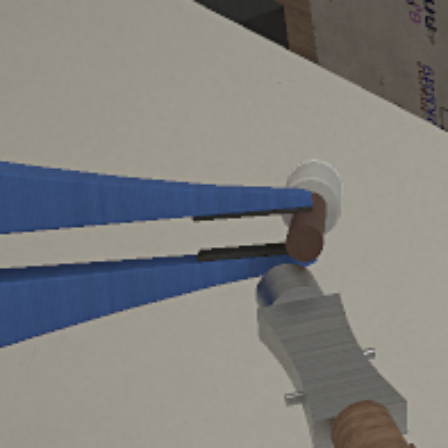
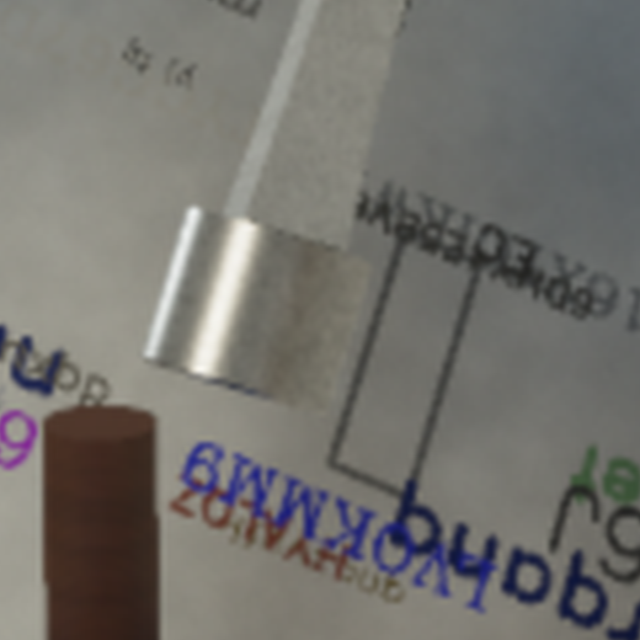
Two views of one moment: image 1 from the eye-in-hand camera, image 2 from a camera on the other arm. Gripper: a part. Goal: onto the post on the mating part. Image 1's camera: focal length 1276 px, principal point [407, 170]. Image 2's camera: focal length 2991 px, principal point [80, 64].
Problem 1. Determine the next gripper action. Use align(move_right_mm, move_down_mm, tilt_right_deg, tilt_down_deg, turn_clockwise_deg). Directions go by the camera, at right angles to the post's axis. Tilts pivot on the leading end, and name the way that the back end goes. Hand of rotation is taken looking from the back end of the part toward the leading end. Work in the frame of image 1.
align(3.4, -8.0, -17, -17, 0)
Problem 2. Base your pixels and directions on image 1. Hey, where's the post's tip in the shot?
[304, 243]
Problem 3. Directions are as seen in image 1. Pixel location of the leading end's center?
[285, 290]
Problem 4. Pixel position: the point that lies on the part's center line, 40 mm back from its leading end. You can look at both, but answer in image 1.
[353, 414]
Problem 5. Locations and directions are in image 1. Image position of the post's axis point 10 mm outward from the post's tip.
[302, 253]
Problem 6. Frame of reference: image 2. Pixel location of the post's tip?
[99, 421]
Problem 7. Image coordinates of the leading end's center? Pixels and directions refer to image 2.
[232, 389]
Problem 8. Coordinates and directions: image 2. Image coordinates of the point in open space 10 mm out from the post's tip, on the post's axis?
[97, 258]
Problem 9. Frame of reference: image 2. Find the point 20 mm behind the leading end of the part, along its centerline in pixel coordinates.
[334, 59]
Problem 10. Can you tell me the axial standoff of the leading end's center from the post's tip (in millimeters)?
3.1 mm
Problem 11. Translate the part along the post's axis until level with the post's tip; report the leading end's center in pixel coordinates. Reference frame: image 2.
[233, 441]
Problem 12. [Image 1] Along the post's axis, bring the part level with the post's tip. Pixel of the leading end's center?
[286, 286]
